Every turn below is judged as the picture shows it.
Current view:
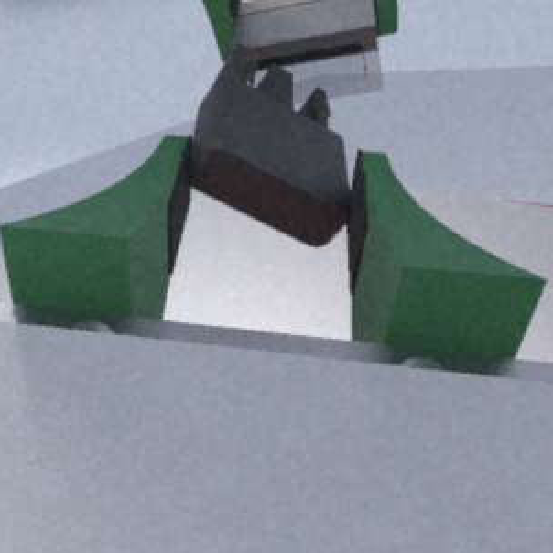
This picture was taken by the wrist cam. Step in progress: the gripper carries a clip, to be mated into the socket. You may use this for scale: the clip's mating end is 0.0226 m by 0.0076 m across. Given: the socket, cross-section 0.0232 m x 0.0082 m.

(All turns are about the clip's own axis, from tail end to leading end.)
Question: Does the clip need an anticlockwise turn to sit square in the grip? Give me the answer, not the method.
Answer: Yes
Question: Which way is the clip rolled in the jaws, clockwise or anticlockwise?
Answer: Clockwise
